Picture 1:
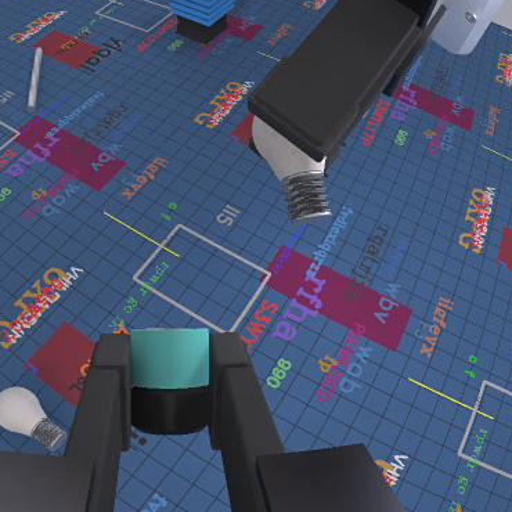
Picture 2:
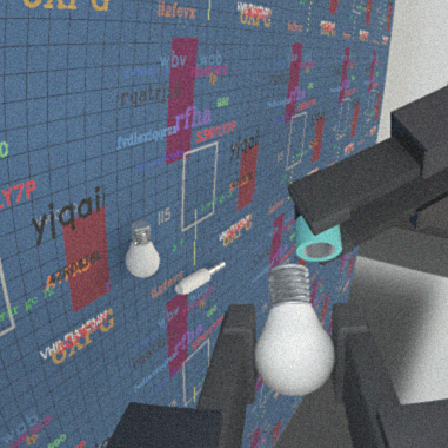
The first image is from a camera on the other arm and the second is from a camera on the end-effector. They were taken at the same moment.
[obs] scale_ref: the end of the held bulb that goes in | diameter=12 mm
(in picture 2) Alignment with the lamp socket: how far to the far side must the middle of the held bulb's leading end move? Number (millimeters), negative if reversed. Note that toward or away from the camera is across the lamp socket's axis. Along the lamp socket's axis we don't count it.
36.5
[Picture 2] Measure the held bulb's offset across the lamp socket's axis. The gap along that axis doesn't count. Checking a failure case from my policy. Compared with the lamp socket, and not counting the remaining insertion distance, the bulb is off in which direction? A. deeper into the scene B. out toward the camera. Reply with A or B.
B
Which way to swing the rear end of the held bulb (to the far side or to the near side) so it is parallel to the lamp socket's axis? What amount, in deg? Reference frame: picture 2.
7° to the near side
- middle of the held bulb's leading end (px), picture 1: (310, 220)
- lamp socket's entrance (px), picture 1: (169, 329)
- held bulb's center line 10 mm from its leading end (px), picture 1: (303, 184)
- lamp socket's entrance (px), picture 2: (319, 250)
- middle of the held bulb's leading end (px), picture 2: (288, 270)
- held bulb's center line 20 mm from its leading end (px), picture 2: (292, 336)
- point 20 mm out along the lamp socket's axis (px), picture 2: (323, 296)
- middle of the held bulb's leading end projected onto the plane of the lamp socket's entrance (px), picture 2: (285, 198)
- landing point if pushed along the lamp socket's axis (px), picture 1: (316, 322)
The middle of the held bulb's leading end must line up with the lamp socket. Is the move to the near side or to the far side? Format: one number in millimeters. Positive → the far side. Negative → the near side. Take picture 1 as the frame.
-13.1
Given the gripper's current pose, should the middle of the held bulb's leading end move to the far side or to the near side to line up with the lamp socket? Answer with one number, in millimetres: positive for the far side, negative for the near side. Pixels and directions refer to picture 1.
-13.1
